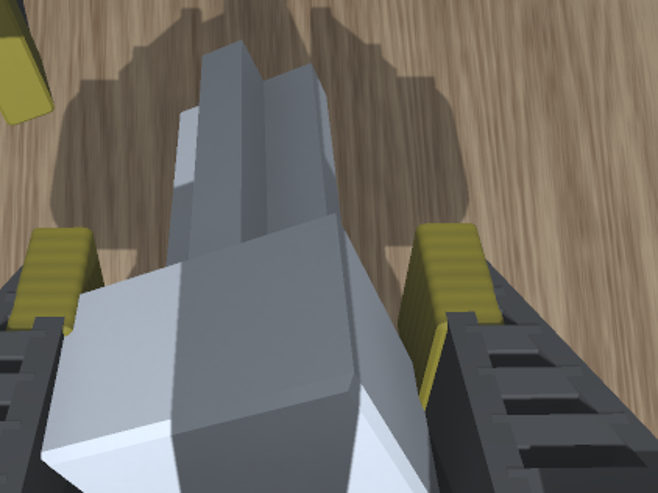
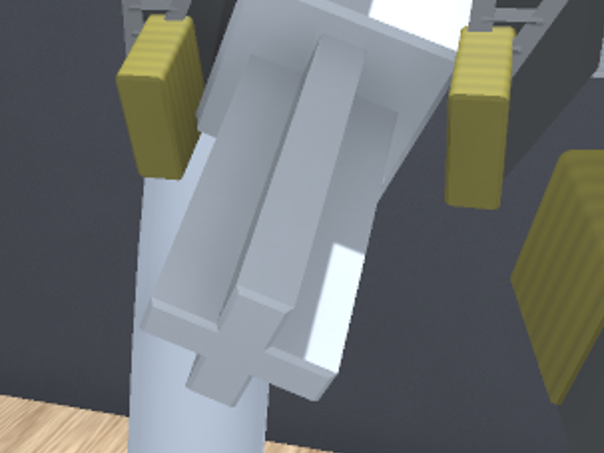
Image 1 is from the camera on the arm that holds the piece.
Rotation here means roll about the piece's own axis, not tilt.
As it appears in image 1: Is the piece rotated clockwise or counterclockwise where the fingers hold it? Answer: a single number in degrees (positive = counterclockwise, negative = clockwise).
24
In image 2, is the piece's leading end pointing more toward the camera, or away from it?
Toward
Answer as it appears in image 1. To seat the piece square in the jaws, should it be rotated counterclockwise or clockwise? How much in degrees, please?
Clockwise, 24°
